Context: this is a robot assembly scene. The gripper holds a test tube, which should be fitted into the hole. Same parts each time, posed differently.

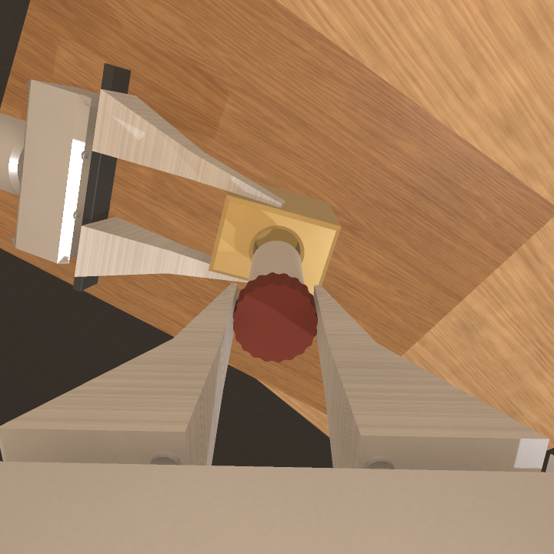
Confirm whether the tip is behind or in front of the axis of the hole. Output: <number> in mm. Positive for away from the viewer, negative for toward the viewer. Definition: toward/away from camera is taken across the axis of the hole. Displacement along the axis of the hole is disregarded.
0.0
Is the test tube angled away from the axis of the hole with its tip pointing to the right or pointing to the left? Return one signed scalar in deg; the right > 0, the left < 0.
0.0
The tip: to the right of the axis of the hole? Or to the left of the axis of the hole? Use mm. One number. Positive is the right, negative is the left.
0.0
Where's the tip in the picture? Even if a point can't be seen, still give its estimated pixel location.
x=276, y=264
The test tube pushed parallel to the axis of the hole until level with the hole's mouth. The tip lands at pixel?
x=276, y=252
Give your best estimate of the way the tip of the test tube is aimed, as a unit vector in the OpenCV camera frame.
[0.01, -0.33, 0.94]

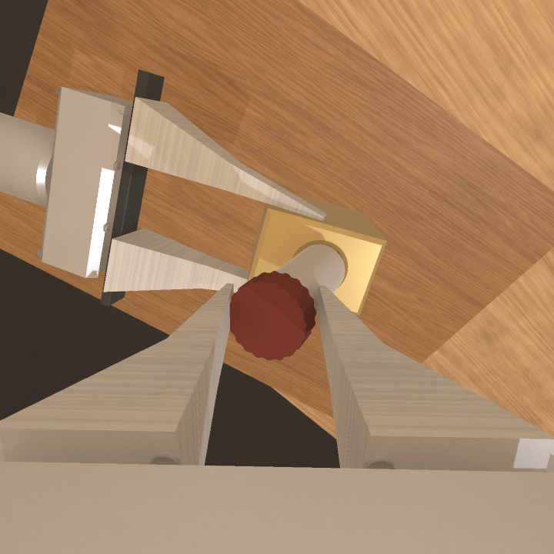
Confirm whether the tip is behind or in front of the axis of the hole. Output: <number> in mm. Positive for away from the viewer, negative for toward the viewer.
-2.9
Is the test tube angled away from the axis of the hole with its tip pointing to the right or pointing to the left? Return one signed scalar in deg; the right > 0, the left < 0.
20.2
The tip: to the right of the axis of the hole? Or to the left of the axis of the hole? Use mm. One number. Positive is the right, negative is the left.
0.9
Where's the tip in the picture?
x=320, y=268
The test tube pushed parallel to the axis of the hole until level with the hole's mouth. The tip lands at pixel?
x=319, y=262
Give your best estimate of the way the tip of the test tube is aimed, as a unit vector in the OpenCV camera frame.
[0.37, -0.29, 0.88]

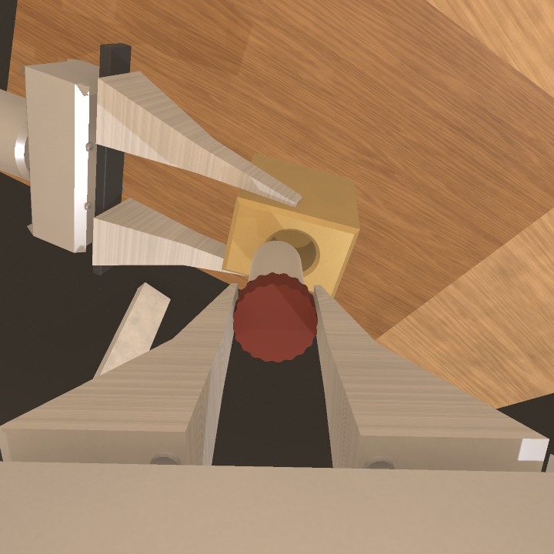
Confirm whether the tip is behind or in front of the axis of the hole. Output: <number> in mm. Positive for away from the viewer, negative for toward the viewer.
1.0
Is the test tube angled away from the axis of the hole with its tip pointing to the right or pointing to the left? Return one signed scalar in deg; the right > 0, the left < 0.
-3.0
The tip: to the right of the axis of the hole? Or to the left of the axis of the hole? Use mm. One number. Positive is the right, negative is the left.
-6.4
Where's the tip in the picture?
x=276, y=264
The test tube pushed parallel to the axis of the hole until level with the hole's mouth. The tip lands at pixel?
x=278, y=254
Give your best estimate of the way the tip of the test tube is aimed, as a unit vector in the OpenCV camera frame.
[0.01, -0.33, 0.94]

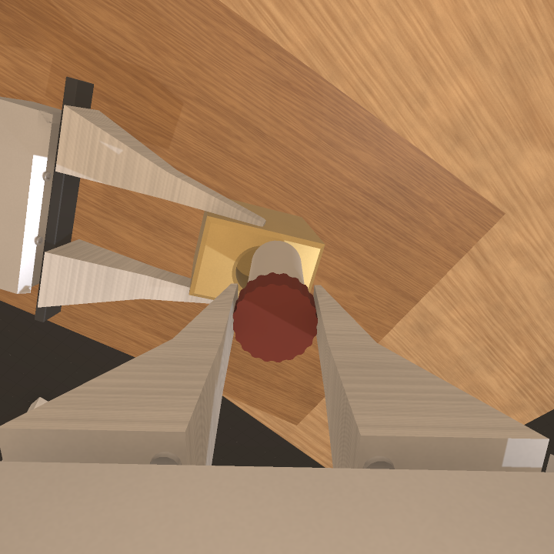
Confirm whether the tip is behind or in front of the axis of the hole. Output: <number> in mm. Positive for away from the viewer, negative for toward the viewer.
-5.3
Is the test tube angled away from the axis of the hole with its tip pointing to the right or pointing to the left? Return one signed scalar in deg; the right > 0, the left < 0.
7.3
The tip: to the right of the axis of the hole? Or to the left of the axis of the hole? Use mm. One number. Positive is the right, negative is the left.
9.0
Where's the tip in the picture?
x=276, y=264
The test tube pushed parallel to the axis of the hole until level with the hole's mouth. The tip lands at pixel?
x=274, y=258
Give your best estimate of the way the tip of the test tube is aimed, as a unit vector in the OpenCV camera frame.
[0.01, -0.33, 0.94]

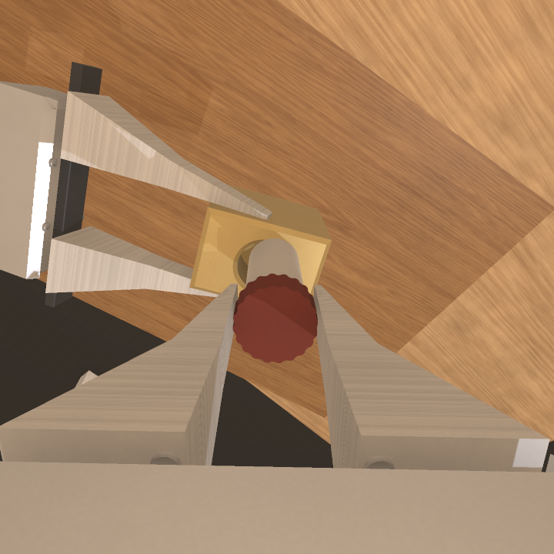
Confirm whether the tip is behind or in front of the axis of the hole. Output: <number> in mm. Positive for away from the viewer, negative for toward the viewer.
-3.6
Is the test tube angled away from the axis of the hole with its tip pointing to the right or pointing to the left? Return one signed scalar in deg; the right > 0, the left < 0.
0.0
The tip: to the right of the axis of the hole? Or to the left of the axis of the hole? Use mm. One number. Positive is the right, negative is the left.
5.4
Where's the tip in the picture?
x=273, y=261
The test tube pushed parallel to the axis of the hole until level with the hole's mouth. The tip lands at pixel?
x=273, y=261
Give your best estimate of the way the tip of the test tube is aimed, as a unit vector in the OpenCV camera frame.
[-0.02, -0.36, 0.93]

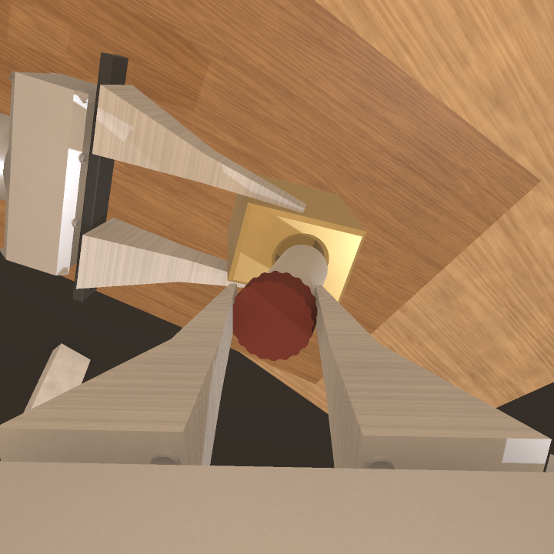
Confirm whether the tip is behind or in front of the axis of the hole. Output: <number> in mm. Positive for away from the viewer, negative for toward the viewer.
0.2
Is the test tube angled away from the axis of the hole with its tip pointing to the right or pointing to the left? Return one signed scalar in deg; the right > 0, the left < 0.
14.3
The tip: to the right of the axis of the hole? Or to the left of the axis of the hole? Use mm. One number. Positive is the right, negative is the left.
-0.1
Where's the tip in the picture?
x=303, y=268
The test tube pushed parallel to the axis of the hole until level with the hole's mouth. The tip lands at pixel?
x=300, y=261
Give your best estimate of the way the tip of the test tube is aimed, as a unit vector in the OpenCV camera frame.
[0.22, -0.29, 0.93]

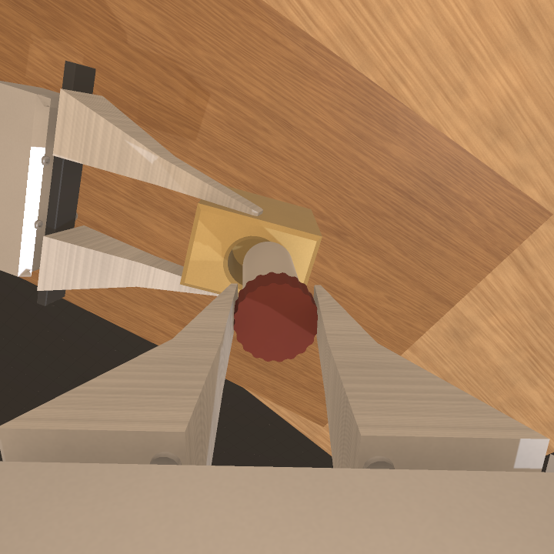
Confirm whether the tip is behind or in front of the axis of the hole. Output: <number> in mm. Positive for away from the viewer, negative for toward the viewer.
-0.7
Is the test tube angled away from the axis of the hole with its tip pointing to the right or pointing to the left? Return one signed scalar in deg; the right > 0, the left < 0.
-3.0
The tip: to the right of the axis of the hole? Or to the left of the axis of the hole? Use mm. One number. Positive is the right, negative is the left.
7.2
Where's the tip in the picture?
x=267, y=265
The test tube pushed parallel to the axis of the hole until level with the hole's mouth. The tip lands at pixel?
x=267, y=264
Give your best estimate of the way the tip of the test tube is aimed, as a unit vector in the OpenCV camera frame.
[-0.06, -0.32, 0.94]

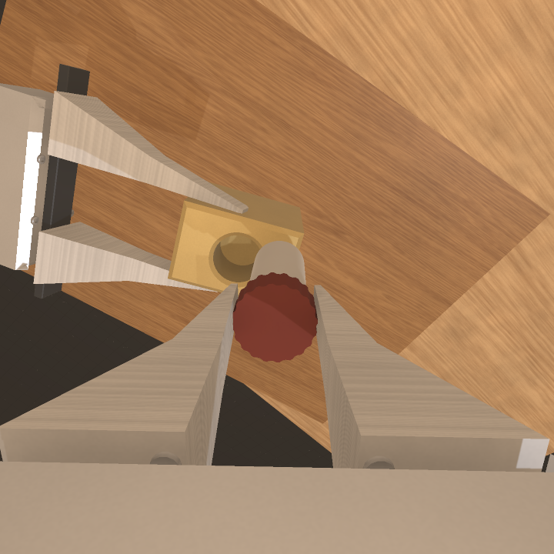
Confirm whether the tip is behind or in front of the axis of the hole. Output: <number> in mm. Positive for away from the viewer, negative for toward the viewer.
-4.8
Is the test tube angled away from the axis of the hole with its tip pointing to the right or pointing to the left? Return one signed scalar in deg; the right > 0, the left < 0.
0.8
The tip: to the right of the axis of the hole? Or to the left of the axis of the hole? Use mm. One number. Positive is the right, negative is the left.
20.9
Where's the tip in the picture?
x=279, y=264
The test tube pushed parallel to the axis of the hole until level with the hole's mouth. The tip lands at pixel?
x=279, y=258
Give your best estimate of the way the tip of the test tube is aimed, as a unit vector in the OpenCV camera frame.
[0.03, -0.33, 0.94]
